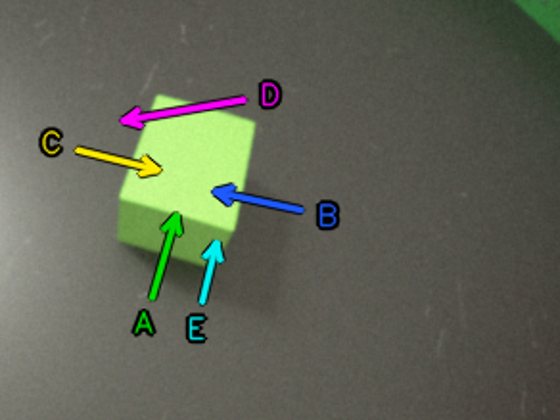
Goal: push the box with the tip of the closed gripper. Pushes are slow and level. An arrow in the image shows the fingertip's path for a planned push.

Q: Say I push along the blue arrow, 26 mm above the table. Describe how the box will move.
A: It slides, and turns clockwise by about 5° (seen from above).
